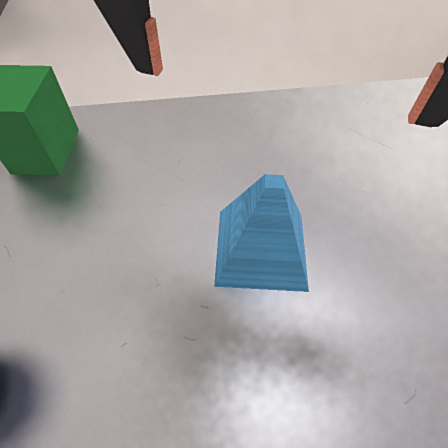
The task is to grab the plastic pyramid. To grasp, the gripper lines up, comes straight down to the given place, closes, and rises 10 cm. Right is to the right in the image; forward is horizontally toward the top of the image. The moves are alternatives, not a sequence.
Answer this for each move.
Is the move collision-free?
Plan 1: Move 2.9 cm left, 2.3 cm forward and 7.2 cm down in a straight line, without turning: No
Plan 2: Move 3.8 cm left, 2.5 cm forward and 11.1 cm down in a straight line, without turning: No
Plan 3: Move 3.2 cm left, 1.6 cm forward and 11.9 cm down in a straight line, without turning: No
